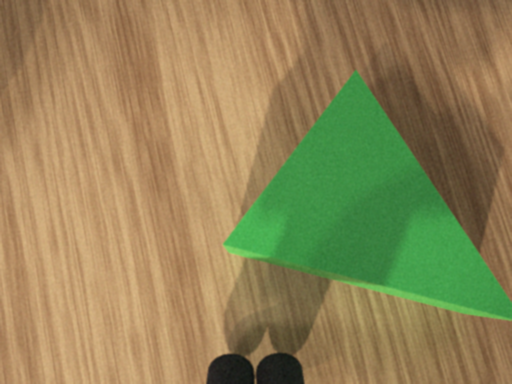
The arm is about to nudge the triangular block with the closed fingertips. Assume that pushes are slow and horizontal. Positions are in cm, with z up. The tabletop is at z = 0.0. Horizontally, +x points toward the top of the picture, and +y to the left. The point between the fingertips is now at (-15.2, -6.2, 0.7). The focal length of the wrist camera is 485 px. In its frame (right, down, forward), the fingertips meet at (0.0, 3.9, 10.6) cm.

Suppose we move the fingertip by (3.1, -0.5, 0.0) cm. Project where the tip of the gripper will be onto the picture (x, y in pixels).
(275, 229)

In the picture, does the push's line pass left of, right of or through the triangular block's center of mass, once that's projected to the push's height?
Left of it

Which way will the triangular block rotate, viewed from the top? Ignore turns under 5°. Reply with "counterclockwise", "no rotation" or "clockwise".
clockwise

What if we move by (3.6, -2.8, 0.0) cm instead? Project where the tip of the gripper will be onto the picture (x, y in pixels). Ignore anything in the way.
(375, 209)

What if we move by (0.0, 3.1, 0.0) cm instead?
(113, 372)

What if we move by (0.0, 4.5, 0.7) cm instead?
(32, 378)

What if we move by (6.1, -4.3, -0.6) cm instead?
(424, 114)

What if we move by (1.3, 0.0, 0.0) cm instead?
(255, 310)
